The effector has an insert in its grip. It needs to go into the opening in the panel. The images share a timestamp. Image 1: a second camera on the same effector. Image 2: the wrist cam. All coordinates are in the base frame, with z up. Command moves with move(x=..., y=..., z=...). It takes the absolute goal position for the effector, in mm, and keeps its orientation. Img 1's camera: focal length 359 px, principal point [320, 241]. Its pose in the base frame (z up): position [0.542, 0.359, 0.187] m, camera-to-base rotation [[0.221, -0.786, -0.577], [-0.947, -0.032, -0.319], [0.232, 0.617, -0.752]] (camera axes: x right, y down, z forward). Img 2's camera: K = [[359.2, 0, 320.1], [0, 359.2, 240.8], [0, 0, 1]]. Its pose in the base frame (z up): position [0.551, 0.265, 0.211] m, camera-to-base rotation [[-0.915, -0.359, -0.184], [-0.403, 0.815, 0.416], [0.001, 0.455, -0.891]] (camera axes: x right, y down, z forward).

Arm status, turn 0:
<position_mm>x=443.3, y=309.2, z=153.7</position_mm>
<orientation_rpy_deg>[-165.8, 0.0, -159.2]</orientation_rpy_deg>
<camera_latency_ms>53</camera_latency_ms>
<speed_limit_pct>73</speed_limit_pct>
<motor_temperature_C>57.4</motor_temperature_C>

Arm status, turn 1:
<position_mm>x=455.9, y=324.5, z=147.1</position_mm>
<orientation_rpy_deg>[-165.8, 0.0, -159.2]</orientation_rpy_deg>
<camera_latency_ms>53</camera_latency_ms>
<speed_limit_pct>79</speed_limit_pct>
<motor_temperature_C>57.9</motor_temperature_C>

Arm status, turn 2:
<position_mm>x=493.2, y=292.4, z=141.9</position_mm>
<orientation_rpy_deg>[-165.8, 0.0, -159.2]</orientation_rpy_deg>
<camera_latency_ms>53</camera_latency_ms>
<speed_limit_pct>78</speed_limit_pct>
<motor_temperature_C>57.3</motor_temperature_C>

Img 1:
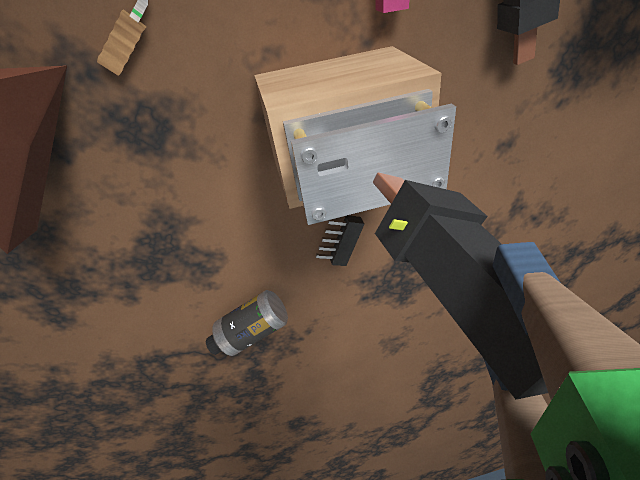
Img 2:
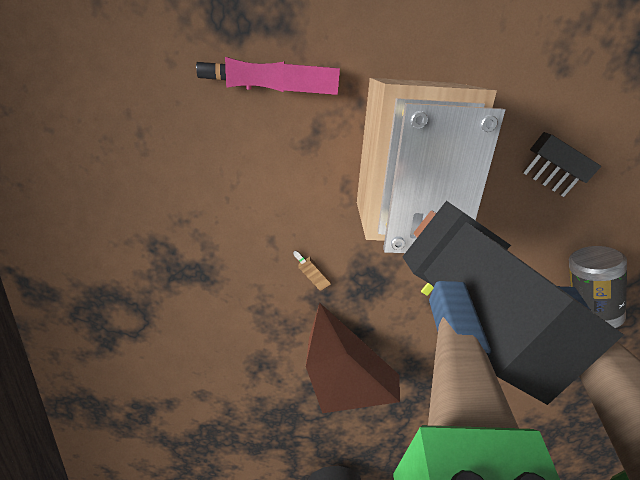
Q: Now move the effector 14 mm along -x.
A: move(x=479.2, y=292.4, z=141.9)
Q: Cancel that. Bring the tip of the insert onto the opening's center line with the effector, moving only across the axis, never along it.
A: move(x=483.5, y=302.2, z=141.9)
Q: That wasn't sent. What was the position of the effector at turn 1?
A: x=455.9, y=324.5, z=147.1
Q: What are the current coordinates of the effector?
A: x=493.2, y=292.4, z=141.9
